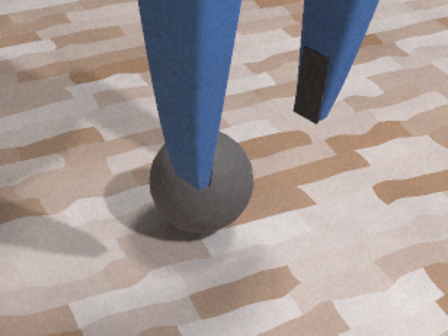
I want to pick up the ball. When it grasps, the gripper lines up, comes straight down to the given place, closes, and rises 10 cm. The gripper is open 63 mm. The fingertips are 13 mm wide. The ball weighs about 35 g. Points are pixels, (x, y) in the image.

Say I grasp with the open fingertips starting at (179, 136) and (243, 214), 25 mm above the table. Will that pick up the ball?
Yes
